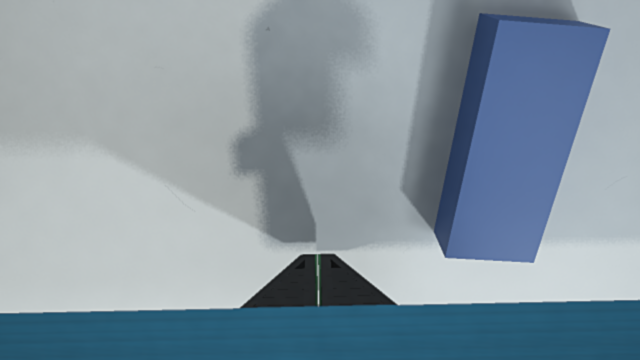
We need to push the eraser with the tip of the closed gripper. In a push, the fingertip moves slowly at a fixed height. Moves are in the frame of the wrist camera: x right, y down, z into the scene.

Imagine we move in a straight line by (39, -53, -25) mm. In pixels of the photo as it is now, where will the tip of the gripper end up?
(488, 52)

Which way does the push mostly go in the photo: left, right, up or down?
up

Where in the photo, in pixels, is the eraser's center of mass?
(508, 145)

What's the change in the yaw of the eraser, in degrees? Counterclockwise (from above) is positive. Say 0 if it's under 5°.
-15
